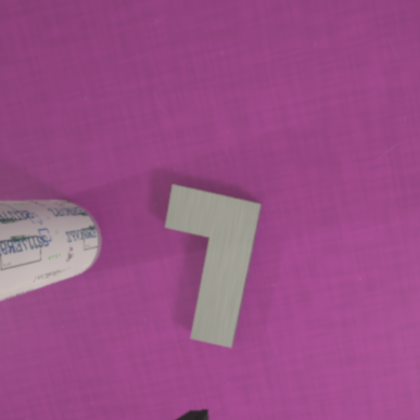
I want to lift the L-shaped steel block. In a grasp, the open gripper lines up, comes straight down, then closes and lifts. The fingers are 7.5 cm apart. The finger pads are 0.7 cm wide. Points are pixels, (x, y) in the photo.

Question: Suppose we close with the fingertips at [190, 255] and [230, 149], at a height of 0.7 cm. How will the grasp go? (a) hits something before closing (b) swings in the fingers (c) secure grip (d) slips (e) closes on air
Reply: c
